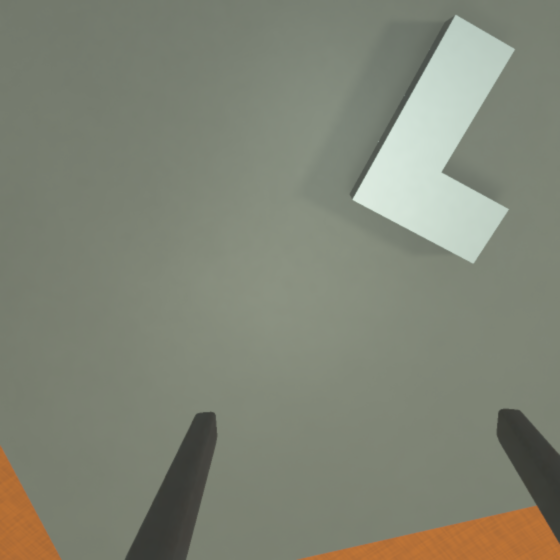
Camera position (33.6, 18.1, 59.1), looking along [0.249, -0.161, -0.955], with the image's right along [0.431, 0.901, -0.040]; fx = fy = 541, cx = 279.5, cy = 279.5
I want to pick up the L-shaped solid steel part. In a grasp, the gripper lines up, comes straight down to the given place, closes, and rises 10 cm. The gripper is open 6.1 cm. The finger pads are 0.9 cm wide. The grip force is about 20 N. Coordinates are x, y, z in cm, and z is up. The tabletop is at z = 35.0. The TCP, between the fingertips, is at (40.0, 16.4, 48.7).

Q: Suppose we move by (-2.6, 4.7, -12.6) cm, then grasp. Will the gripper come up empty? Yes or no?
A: No

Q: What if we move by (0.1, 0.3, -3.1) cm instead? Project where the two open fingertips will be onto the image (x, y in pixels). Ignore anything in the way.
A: (245, 363) and (471, 360)

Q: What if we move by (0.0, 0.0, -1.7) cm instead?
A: (226, 388) and (473, 385)
